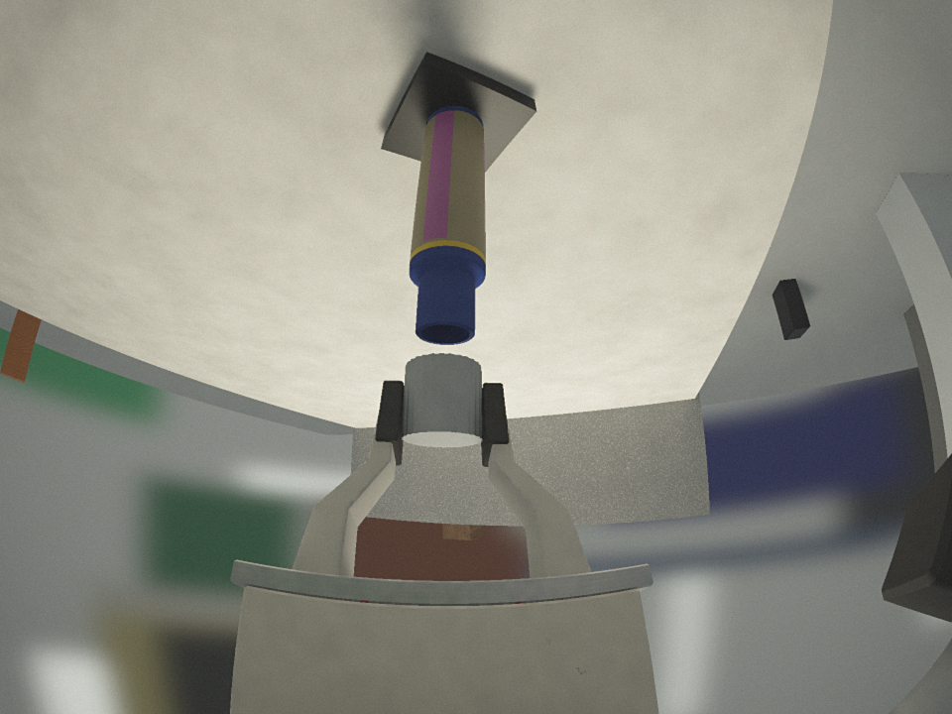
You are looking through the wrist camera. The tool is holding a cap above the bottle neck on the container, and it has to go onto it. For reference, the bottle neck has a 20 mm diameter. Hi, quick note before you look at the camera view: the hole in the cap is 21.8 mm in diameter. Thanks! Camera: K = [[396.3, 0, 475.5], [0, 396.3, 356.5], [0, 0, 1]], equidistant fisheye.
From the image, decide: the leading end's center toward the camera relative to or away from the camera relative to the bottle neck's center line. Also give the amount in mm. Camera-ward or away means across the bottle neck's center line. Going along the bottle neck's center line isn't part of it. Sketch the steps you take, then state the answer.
Leading end at [443, 368], bottle neck at [445, 334]
Gap along the axis ≈ 10.5 mm
Pushed straight on, it lands at [444, 339]
Its miss has a component of 4.3 px away from the camera
Scale that way ≈ 1.12 px/mm
Offset = 4.3 / 1.12 = 3.8 mm
=> away, 3.8 mm
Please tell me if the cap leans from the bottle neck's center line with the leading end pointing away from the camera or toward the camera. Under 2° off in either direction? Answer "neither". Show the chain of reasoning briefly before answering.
If it were straight, the cap would be seen about 72° from end-on
It's seen about 68° from end-on
Its rear end leans 72 - 68 = 4° toward the camera, so its leading end points away from the camera
=> away
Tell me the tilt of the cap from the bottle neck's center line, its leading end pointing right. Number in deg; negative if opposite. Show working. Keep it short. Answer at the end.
Leading end at [443, 368]
20 mm back along its center line: [442, 427]
If it were straight, that would be at [442, 428]
The difference has a component of 0.3 px right
At about 3.15 px/mm, that's 0.3 / 3.15 = 0.1 mm
Its rear end leans asin(0.1 / 20) = 0° that way
=> 0
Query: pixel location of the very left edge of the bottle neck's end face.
[415, 333]
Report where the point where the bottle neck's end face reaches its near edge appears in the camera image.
[445, 322]
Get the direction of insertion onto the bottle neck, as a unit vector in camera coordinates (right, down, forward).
[0.00, -0.94, 0.33]
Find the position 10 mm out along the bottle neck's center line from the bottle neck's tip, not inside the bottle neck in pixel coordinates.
[444, 363]
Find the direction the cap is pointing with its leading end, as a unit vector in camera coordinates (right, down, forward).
[-0.01, -0.92, 0.40]
